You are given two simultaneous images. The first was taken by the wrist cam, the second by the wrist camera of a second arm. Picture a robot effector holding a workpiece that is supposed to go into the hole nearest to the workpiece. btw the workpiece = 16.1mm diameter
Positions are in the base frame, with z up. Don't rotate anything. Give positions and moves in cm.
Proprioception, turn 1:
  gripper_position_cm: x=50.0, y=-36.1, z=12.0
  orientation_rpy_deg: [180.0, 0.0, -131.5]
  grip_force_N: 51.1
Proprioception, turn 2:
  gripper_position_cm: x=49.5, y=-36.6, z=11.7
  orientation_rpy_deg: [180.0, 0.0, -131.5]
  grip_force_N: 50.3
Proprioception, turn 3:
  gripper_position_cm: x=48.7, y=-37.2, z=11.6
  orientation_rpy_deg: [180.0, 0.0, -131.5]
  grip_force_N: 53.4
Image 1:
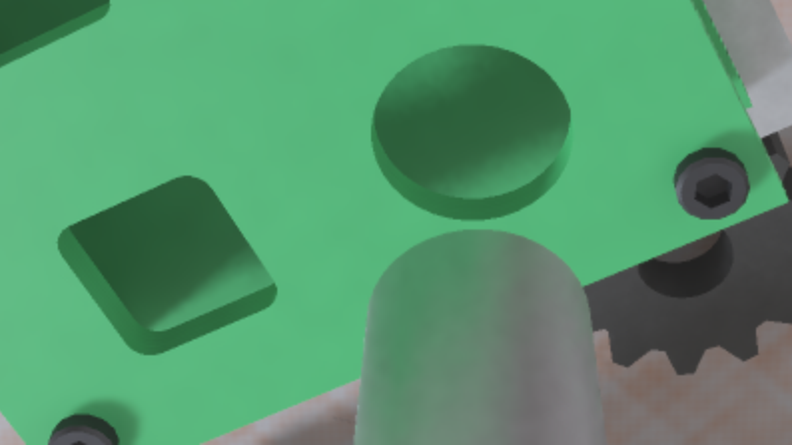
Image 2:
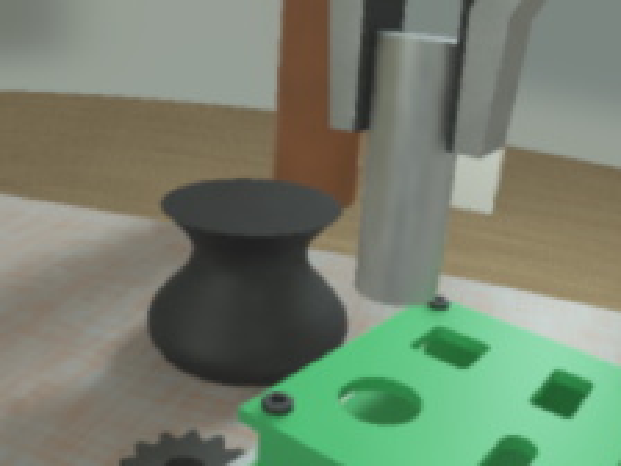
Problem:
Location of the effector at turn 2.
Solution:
x=49.5, y=-36.6, z=11.7
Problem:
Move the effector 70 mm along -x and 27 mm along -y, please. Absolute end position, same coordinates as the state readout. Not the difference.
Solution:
x=41.7, y=-39.9, z=11.6
